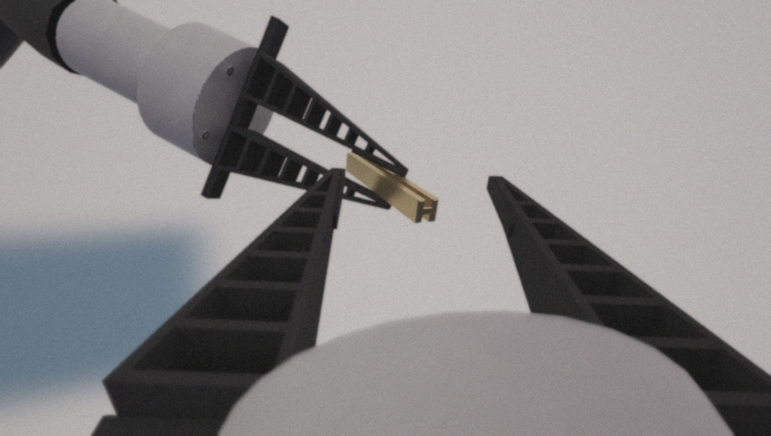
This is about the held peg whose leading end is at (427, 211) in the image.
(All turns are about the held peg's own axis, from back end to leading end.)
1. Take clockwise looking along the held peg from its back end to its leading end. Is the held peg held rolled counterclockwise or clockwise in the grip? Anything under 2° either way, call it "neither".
clockwise
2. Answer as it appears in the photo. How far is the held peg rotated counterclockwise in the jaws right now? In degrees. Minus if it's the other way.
+21.4
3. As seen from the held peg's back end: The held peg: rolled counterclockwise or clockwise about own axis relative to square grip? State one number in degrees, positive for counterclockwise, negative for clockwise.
-21.4
